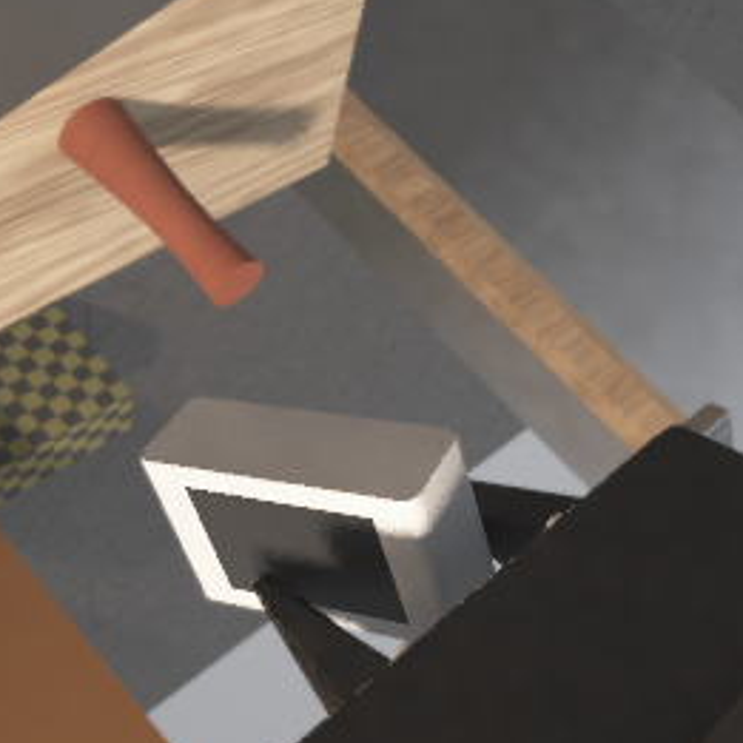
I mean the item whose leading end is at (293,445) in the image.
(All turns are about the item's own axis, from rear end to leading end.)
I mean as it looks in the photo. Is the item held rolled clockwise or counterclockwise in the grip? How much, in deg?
23° counterclockwise
